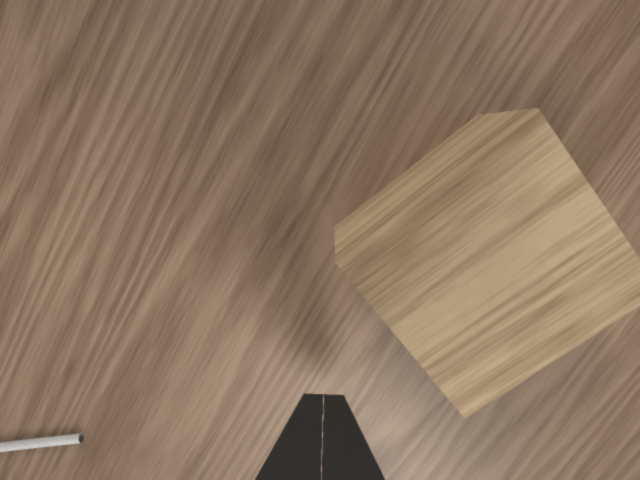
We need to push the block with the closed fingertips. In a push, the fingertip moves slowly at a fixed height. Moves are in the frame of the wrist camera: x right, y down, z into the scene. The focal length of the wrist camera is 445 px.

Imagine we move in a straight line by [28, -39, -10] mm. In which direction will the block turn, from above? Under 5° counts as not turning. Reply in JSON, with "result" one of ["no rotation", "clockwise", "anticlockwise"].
{"result": "no rotation"}

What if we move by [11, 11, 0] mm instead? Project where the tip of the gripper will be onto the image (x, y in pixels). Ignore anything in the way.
[361, 449]

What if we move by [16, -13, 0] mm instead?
[375, 368]

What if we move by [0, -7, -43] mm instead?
[324, 459]

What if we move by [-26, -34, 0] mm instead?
[236, 301]

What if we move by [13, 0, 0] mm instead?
[365, 413]
